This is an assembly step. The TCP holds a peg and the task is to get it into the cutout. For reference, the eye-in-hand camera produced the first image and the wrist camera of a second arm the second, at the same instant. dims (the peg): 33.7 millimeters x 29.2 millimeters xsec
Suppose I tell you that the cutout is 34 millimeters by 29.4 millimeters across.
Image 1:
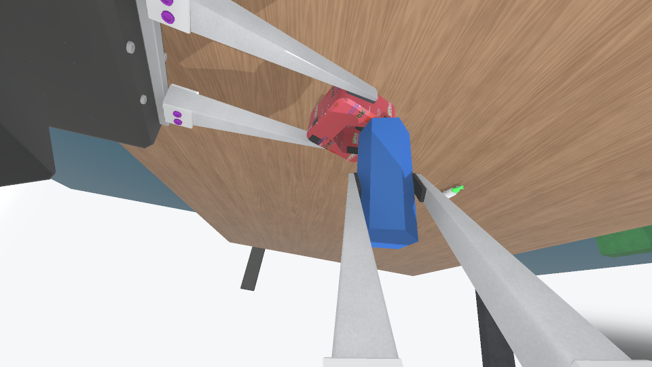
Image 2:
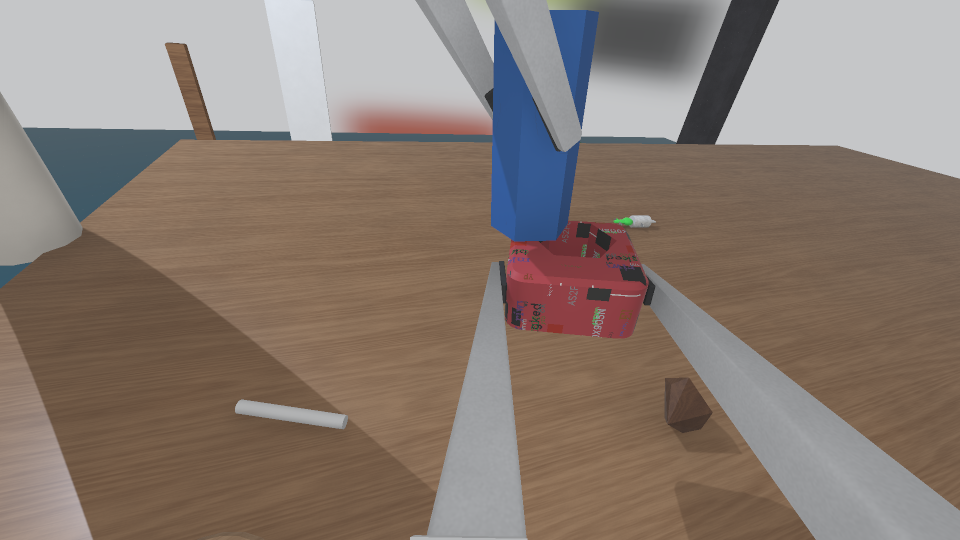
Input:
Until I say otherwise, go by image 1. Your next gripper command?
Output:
Twist the peg 11° clockwise, as seen from its tail end. Move the peg 19 mm left and 8 mm to the far side. Then push it straight in.
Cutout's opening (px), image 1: (356, 141)
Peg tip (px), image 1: (383, 133)
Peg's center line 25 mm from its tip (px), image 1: (384, 163)
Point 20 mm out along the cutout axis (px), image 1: (354, 163)
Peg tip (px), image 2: (529, 224)
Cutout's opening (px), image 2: (573, 238)
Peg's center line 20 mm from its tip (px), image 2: (533, 180)
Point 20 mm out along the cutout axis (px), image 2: (581, 191)
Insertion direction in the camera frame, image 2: [0.00, 0.83, 0.56]
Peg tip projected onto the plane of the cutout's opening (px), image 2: (529, 225)
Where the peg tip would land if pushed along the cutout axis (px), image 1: (383, 133)
